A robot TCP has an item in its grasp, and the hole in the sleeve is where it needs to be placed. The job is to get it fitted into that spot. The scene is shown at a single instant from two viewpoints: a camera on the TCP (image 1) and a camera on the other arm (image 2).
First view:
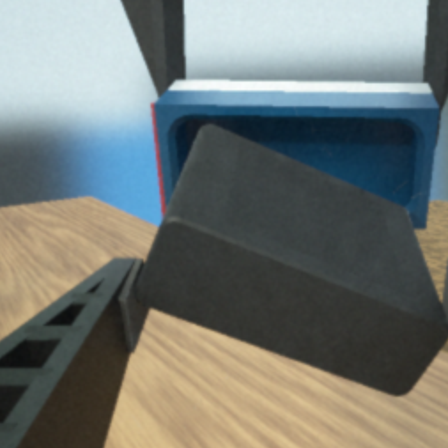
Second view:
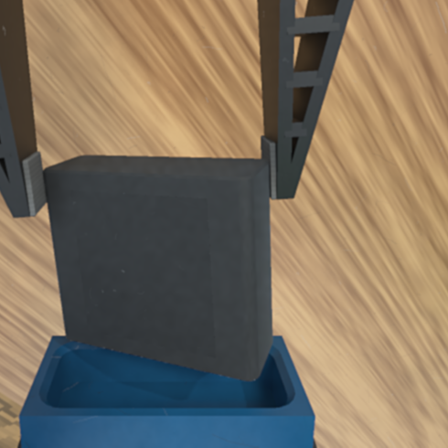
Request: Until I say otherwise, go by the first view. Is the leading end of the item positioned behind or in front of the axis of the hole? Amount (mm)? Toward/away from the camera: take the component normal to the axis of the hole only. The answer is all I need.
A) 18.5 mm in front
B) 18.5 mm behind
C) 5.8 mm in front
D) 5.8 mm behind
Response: D
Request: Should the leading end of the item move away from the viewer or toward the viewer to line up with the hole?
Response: Toward
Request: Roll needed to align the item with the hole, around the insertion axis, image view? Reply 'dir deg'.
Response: ccw 25
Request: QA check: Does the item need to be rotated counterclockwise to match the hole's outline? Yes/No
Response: Yes
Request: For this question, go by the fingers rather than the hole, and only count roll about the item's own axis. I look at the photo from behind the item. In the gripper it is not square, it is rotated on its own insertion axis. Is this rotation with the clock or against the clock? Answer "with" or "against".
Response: with
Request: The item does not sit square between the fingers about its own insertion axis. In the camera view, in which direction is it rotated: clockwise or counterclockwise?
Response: Clockwise
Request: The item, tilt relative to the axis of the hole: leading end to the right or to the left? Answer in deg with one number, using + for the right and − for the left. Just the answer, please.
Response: -4
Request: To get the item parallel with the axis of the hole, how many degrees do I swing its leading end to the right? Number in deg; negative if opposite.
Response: +4
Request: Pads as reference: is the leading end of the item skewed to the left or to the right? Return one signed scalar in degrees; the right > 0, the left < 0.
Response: 0
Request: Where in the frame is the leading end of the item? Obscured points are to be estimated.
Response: (294, 199)
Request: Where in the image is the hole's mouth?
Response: (294, 168)
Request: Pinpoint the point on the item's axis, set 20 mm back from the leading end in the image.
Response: (295, 237)
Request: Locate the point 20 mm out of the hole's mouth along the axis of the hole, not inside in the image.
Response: (288, 202)
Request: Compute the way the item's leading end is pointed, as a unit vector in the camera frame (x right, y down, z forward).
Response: [0.00, -0.48, 0.88]
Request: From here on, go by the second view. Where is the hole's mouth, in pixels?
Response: (167, 370)
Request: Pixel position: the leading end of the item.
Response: (165, 339)
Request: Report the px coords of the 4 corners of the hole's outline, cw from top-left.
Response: (63, 343), (271, 343), (292, 403), (41, 403)
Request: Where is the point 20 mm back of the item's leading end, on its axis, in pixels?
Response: (159, 272)
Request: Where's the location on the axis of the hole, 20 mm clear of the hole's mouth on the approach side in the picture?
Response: (167, 302)
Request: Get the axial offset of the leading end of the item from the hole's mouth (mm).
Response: 5.5
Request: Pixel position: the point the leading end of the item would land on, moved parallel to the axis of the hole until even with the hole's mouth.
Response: (165, 356)
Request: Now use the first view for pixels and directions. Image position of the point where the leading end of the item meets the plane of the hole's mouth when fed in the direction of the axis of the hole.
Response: (296, 190)
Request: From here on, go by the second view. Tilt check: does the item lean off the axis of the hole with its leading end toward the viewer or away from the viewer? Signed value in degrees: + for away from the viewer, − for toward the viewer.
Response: 0
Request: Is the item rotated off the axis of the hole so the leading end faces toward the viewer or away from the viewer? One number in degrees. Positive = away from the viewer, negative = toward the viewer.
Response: 0
